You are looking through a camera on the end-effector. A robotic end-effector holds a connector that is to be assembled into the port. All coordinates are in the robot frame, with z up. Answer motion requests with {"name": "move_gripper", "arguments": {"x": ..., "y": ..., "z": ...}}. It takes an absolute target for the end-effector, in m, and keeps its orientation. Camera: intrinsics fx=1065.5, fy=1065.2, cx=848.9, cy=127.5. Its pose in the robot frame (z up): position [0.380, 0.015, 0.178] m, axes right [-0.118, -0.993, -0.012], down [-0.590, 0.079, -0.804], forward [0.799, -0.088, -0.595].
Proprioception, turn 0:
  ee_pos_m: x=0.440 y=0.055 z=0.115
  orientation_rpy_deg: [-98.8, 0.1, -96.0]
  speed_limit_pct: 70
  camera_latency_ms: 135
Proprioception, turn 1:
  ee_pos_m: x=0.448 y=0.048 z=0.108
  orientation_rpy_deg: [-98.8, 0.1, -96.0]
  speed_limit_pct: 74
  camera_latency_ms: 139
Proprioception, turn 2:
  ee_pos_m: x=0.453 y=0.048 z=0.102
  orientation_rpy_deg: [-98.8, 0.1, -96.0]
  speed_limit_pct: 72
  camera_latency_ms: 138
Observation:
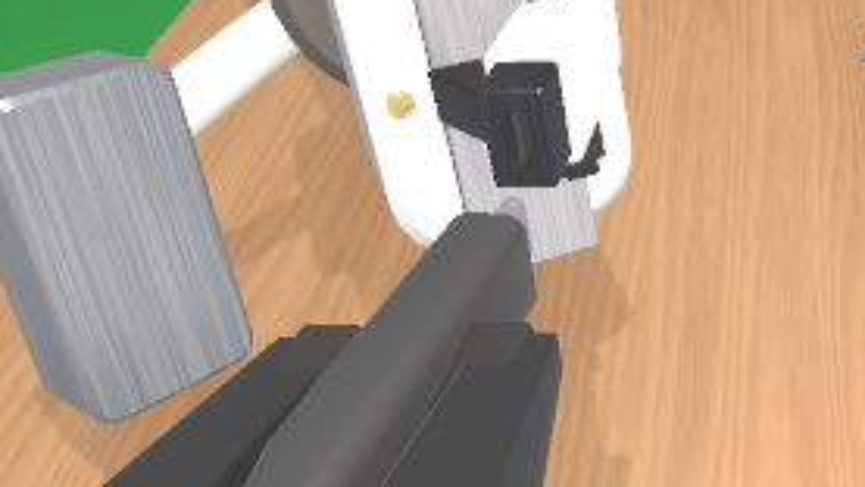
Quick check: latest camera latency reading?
138 ms
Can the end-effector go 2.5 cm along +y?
{"name": "move_gripper", "arguments": {"x": 0.453, "y": 0.073, "z": 0.102}}
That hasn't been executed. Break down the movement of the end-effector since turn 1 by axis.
x=0.005 y=0.000 z=-0.006
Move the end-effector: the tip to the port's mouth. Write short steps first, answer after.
Now at x=0.453 y=0.048 z=0.102
Move by x=0.012 y=0.001 z=0.003
x: 0.453 + 0.012 = 0.465
y: 0.048 + 0.001 = 0.049
z: 0.102 + 0.003 = 0.105
Answer: {"name": "move_gripper", "arguments": {"x": 0.465, "y": 0.049, "z": 0.105}}
